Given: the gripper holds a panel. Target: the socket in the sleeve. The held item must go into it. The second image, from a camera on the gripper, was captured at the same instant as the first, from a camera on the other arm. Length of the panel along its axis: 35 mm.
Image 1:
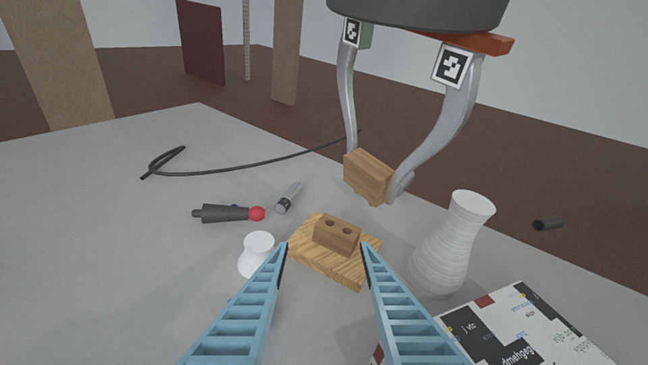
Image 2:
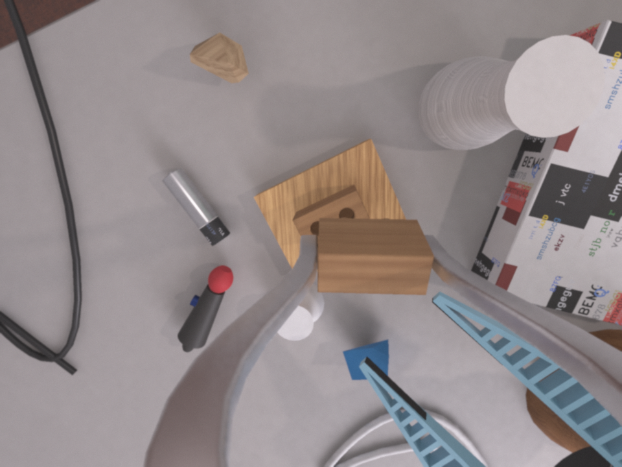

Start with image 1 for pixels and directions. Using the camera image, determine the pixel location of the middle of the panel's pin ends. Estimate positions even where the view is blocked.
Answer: (365, 197)
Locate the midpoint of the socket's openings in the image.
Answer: (338, 226)
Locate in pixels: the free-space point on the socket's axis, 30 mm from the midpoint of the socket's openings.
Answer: (344, 200)
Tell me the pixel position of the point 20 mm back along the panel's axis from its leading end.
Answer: (367, 178)
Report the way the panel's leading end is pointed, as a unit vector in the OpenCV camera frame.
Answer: [0.04, 0.74, 0.67]
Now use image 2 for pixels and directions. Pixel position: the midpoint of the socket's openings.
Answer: (332, 222)
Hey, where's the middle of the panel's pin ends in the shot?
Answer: (364, 225)
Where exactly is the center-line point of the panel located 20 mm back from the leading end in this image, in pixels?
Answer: (369, 251)
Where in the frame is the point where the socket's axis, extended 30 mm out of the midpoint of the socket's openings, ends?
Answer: (331, 238)
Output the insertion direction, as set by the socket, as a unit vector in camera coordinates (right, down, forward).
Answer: [0.06, -0.28, 0.96]
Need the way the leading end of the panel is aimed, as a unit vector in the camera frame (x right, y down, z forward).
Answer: [0.04, -0.50, 0.87]
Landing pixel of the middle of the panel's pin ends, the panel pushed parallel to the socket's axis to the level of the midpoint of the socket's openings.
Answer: (358, 206)
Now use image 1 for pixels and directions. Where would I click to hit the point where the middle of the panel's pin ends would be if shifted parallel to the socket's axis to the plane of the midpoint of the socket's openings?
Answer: (355, 232)
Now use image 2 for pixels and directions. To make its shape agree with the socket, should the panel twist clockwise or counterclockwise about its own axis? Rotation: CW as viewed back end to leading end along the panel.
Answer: counterclockwise
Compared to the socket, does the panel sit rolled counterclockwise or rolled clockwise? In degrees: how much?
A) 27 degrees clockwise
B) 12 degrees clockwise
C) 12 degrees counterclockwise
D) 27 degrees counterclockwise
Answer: A
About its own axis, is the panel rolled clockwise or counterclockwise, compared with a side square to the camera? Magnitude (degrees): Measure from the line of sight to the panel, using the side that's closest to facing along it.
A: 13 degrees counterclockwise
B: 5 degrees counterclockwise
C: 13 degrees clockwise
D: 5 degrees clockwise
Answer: C
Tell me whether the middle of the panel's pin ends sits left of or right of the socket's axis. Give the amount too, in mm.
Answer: 13.7 mm right
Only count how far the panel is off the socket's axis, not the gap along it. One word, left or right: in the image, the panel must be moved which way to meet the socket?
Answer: left
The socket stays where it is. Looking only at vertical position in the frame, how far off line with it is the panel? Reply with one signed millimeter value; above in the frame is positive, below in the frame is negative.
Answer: +8.9 mm
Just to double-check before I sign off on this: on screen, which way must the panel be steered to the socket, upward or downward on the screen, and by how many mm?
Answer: Downward, 8.9 mm
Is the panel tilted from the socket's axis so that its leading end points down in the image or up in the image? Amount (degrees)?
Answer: 14 degrees up
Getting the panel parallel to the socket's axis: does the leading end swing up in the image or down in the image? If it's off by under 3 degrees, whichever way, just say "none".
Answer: down
